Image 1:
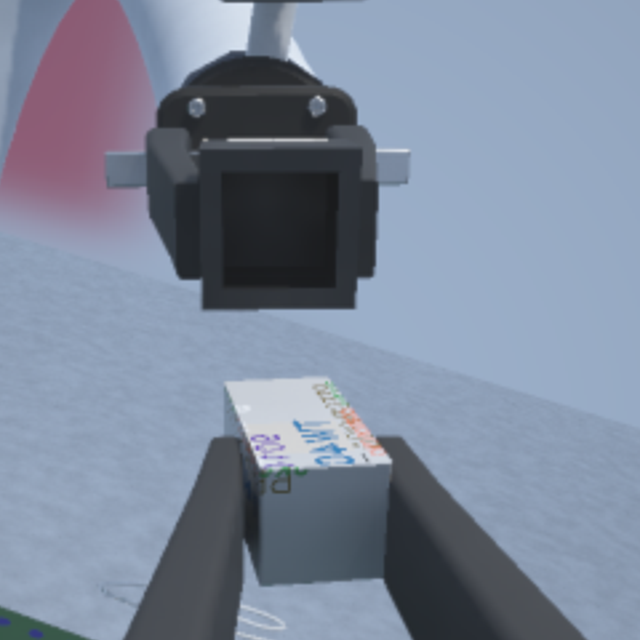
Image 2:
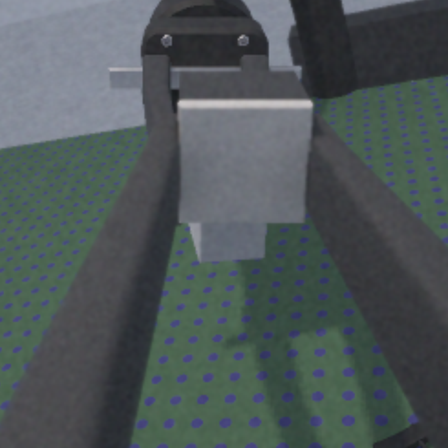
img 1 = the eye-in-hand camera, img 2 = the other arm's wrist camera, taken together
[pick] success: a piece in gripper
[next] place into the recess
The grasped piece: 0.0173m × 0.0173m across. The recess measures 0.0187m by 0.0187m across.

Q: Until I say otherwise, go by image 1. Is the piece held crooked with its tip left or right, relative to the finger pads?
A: left

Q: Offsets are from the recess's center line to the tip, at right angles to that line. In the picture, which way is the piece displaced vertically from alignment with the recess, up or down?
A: Down

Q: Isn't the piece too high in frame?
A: No

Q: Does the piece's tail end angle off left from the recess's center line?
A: no

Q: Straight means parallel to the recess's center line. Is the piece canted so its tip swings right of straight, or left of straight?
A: Left
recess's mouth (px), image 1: (279, 231)
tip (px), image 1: (275, 427)
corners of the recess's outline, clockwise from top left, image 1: (221, 172), (339, 171), (335, 288), (222, 289)
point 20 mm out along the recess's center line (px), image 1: (286, 253)
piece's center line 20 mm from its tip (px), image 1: (298, 473)
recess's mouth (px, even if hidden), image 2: (235, 124)
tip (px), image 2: (233, 231)
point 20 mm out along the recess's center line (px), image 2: (230, 97)
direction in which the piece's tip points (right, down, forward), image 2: [0.13, 0.34, -0.93]
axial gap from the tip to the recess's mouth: 6.0 mm
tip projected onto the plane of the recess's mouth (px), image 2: (234, 243)
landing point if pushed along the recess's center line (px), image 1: (273, 416)

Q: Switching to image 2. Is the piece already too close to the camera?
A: No

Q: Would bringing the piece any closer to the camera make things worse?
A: No
